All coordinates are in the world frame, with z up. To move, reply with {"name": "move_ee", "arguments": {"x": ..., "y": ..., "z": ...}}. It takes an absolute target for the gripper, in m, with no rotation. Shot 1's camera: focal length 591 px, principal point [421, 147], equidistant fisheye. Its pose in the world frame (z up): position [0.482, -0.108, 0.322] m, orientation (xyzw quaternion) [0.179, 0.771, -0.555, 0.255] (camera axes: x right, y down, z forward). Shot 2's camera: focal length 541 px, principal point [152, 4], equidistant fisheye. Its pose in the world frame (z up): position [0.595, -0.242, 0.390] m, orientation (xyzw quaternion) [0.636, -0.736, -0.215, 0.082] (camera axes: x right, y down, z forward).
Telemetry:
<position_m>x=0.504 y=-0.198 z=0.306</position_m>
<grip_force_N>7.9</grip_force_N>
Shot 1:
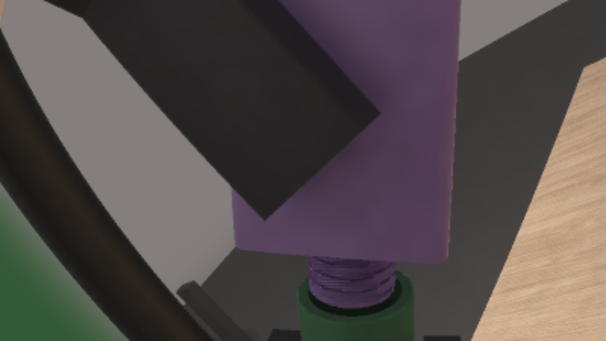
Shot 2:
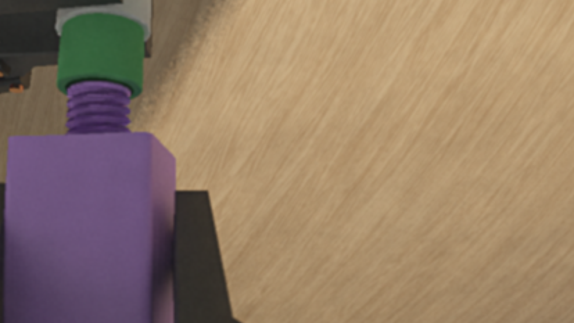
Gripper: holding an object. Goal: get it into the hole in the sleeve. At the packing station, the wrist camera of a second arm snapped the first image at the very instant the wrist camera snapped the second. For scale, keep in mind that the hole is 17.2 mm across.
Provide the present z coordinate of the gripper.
0.306 m

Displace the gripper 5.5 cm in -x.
{"name": "move_ee", "arguments": {"x": 0.449, "y": -0.198, "z": 0.306}}

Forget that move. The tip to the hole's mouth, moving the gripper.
{"name": "move_ee", "arguments": {"x": 0.504, "y": -0.198, "z": 0.305}}
